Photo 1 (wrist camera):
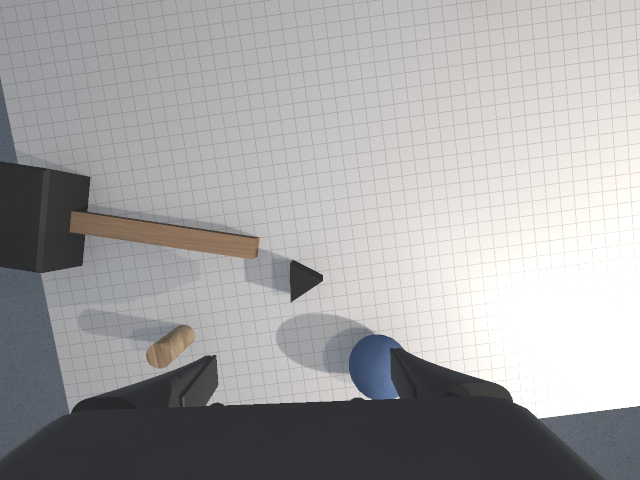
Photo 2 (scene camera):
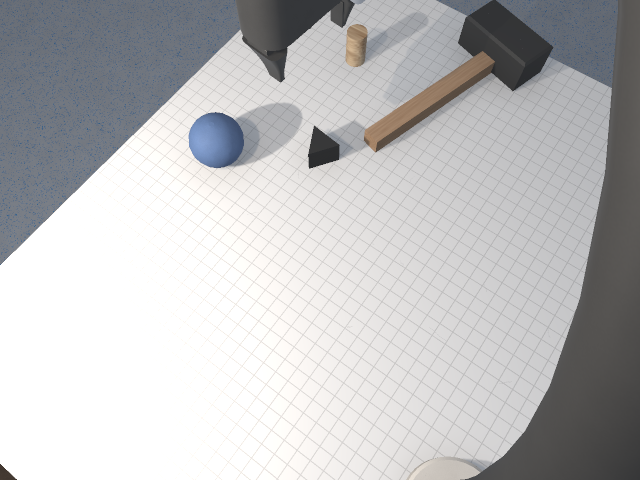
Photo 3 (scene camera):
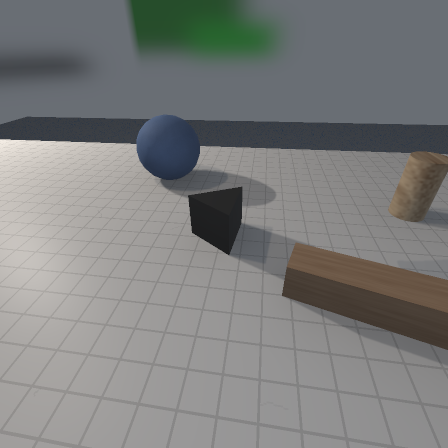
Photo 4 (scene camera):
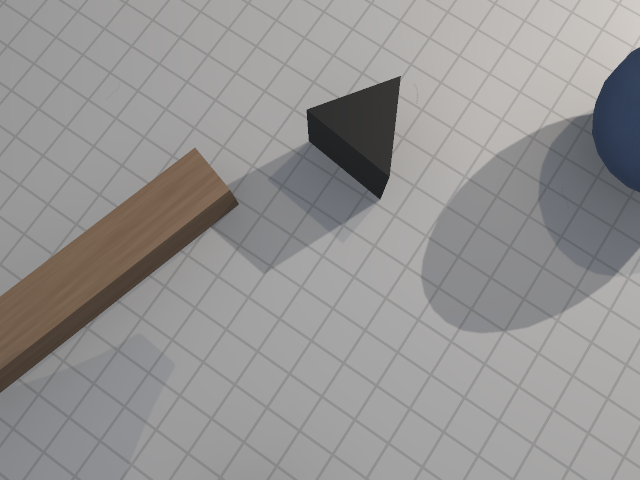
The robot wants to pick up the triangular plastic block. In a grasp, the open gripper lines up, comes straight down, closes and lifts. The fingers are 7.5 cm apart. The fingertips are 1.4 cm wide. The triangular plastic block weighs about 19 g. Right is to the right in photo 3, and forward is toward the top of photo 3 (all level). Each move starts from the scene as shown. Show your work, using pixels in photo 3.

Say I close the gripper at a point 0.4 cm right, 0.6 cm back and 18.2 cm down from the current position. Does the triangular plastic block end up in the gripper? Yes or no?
Open fingertips: (162, 224) and (262, 238)
Their height above the table: 0.5 cm
Way in: clear.
The fingers overlap it by 2.6 cm from their tips.
Width at the pads: 3.3 cm
Once gripped, the pads press on it head-on.
Weight: about 19 g
Center of mass: (220, 218), 0.7 cm horizontally from the middle of where it's gripped
The pads can hold that.
Answer: Yes

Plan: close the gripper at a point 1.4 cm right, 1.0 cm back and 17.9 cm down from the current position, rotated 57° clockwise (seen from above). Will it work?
Open fingertips: (209, 205) and (245, 266)
Their height above the table: 0.8 cm
Way in: clear.
The fingers overlap it by 2.4 cm from their tips.
Width at the pads: 3.2 cm
Once gripped, the pads press on it head-on.
Weight: about 19 g
Center of mass: (220, 218), 0.5 cm horizontally from the middle of where it's gripped
The pads can hold that.
Answer: Yes.

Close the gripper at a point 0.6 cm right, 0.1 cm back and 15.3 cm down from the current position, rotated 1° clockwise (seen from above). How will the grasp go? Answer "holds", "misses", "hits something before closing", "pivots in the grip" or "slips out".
Open fingertips: (160, 187) and (267, 199)
Their height above the table: 3.4 cm
Way in: clear.
Between the pads: nothing. They close 0.2 cm short of it.
Answer: misses

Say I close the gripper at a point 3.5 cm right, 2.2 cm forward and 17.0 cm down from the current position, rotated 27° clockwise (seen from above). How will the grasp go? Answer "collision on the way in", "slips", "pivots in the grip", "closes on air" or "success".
Open fingertips: (215, 184) and (293, 214)
Their height above the table: 1.7 cm
Way in: clear.
Between the pads: nothing. They close 0.5 cm to the side of it.
Answer: closes on air

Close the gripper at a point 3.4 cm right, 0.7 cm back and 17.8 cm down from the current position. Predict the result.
Open fingertips: (201, 221) and (307, 234)
Their height above the table: 0.9 cm
Way in: a finger hits the triangular plastic block at (194, 198).
Answer: A finger hits the triangular plastic block on the way in.

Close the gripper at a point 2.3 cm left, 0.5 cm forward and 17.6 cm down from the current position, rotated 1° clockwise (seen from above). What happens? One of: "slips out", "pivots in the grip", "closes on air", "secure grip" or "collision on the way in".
Open fingertips: (129, 210) and (223, 222)
Their height above the table: 1.1 cm
Way in: a finger hits the triangular plastic block at (222, 203).
Answer: collision on the way in
